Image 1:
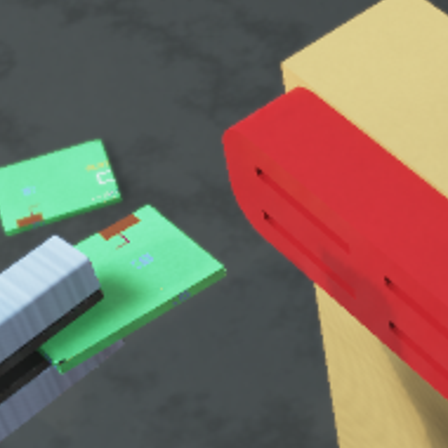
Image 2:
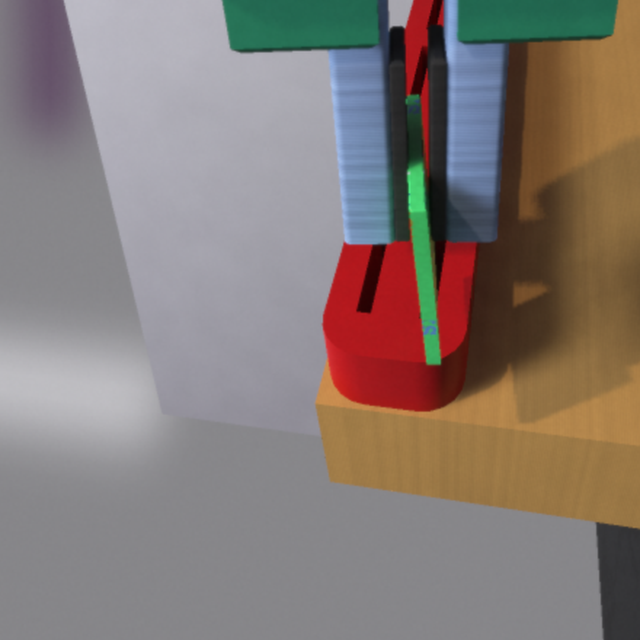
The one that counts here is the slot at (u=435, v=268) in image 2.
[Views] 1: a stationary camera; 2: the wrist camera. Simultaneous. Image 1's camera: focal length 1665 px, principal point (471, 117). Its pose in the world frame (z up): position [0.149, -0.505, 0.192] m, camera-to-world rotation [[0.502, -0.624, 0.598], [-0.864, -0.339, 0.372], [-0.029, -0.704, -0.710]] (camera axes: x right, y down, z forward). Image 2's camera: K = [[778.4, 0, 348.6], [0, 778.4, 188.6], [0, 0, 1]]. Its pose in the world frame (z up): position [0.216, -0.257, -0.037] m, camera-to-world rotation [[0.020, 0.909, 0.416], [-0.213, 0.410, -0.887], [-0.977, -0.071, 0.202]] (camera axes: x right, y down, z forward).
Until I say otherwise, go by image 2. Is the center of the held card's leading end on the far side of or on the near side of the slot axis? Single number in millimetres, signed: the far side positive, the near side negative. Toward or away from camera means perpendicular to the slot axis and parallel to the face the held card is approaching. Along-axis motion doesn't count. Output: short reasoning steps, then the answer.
Image 2: leading end at (430, 301), slot at (435, 268)
Image 1: leading end at (186, 239), slot at (308, 254)
Let g be the gap along the axis, d the offset away from image 2's camera, and s the offset to the right in image 2
s ≈ -0.8 mm
In image 2 it looks -5.3 mm out along the axis: 0.68 g + 0.73 d = -5.3
In image 1 it looks 15.7 mm out along the axis: 0.94 g - 0.24 d + 0.25 s = 15.7
Solving: g = 12.2 mm, d = -18.6 mm
So: -18.6
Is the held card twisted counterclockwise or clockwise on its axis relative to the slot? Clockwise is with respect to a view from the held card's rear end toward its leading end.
Counterclockwise
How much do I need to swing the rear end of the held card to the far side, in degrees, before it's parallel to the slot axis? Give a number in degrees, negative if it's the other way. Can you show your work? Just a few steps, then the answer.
If it were straight, the held card would be seen about 40° from end-on
It's seen about 39° from end-on
Its rear end leans 40 - 39 = 1° to the near side, so its leading end points to the far side
So: +1
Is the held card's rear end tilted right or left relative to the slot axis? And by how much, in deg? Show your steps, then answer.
Leading end at (430, 301)
30 mm back along its center line: (416, 158)
If it were straight, that would be at (428, 155)
The difference has a component of 11.7 px left
At about 7.49 px/mm, that's 11.7 / 7.49 = 1.6 mm
Its rear end leans asin(1.6 / 30) = 3° that way, so its leading end points right
So: Left, 3°
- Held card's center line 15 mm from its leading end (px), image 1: (112, 282)
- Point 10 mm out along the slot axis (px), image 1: (261, 286)
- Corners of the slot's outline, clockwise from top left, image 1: (263, 209), (354, 289), (356, 300), (264, 220)
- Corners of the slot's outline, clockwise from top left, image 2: (435, 222), (449, 223), (434, 320), (419, 318)
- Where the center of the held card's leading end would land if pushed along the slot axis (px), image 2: (431, 348)
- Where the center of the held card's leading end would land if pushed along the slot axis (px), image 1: (243, 202)
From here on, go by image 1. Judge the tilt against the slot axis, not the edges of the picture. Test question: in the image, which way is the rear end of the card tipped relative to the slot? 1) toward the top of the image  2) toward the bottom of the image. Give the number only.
1
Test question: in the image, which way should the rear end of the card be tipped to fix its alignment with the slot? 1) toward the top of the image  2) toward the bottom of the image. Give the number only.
2
